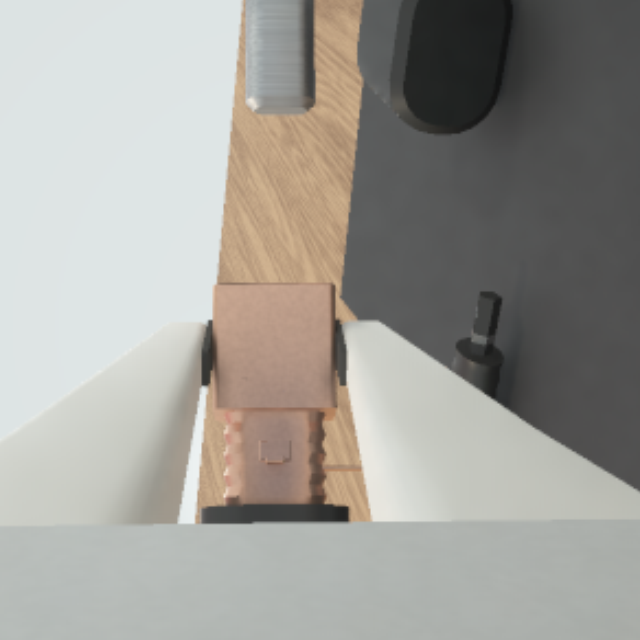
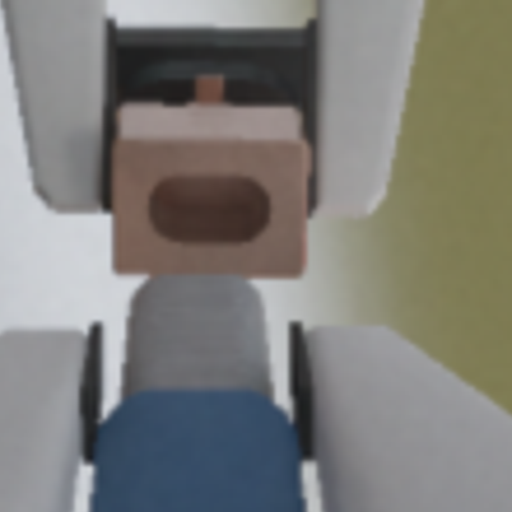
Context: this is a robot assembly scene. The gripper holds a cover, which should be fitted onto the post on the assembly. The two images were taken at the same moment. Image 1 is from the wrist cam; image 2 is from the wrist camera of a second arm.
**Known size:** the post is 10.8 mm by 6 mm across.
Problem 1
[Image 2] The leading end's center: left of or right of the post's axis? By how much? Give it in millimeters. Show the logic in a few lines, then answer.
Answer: Leading end at (209, 209), post at (196, 307)
Gap along the axis ≈ 29.6 mm
Pushed straight on, it lands at (211, 281)
Its miss has a component of 15.6 px right
Scale that way ≈ 12.7 px/mm
Offset = 15.6 / 12.7 = 1.2 mm
=> 1.2 mm right

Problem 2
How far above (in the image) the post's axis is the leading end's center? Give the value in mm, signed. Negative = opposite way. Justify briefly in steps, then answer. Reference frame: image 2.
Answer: Leading end at (209, 209), post at (196, 307)
Gap along the axis ≈ 29.6 mm
Pushed straight on, it lands at (211, 281)
Its miss has a component of 26.0 px up in the image
Scale that way ≈ 12.38 px/mm
Offset = 26.0 / 12.38 = 2.1 mm
=> +2.1

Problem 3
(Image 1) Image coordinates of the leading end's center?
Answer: (274, 293)

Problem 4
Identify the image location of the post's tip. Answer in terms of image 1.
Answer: (280, 110)

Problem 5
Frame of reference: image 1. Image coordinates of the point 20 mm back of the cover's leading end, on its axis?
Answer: (274, 427)

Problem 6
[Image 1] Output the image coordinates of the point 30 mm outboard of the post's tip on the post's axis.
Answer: (282, 299)

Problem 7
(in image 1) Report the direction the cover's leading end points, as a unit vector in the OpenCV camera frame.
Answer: [-0.01, -0.98, 0.22]

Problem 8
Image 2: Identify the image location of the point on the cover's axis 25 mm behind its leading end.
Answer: (207, 160)

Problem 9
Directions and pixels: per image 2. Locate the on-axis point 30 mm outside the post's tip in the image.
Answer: (195, 231)

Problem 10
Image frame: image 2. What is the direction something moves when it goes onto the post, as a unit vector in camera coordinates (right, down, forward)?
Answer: [0.02, 0.24, -0.97]

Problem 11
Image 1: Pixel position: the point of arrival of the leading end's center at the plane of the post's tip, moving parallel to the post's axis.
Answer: (273, 105)

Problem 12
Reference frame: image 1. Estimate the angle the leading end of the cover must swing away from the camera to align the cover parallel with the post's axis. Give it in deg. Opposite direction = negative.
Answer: 0

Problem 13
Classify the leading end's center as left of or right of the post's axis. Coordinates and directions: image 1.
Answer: Left

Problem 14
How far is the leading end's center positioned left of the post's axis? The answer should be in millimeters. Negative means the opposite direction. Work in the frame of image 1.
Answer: +1.2
